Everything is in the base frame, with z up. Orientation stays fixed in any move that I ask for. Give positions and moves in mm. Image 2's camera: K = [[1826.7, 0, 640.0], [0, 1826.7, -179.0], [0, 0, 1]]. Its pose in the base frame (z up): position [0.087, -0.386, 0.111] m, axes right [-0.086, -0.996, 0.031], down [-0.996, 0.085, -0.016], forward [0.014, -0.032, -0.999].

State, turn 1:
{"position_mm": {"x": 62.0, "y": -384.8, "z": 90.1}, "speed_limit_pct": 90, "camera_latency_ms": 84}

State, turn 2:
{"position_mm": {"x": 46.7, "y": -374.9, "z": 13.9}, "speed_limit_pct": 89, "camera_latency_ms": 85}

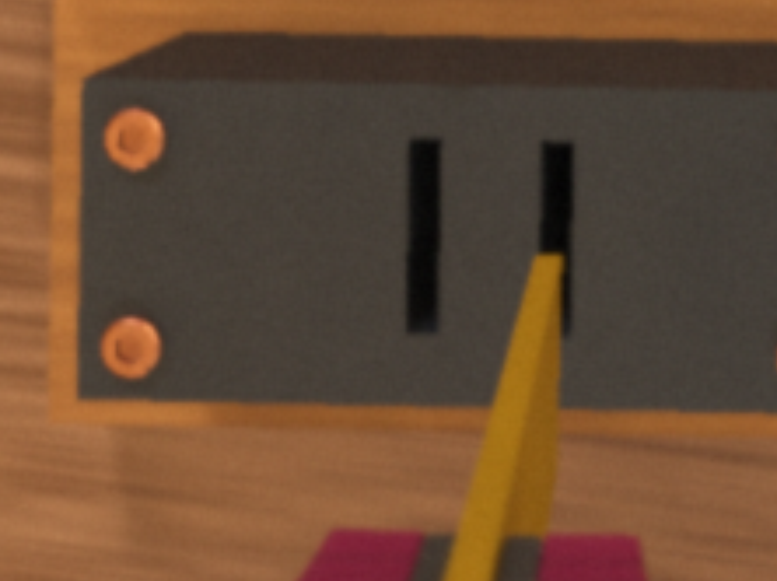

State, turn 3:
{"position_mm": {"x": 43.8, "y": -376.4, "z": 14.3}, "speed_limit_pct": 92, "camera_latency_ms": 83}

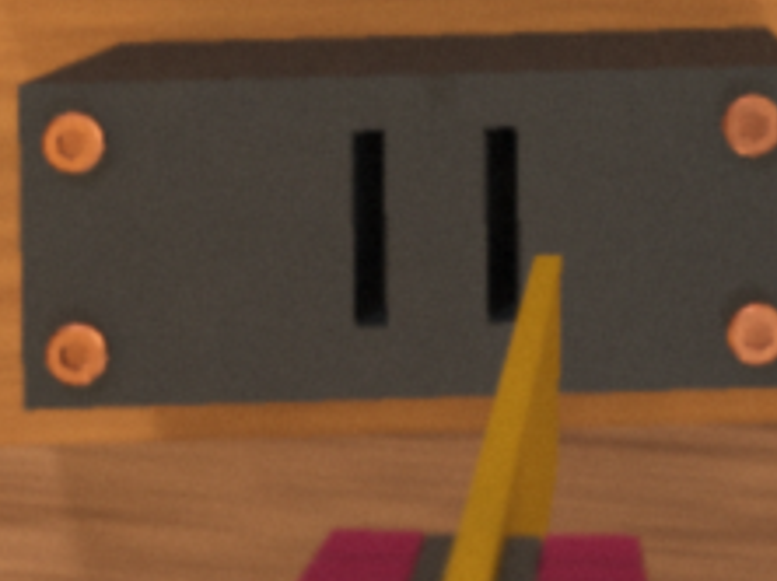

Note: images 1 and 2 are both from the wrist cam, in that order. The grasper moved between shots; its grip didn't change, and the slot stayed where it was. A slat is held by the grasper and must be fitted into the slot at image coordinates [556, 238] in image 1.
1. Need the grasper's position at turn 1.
{"x": 62.0, "y": -384.8, "z": 90.1}
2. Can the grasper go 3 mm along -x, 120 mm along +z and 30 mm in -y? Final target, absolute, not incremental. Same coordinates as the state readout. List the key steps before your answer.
Now at {"x": 43.8, "y": -376.4, "z": 14.3}
Move by {"x": -3.0, "y": -30.0, "z": 120.0}
x: 43.8 - 3.0 = 40.8
y: -376.4 - 30.0 = -406.4
z: 14.3 + 120.0 = 134.3
Answer: {"x": 40.8, "y": -406.4, "z": 134.3}
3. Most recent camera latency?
83 ms
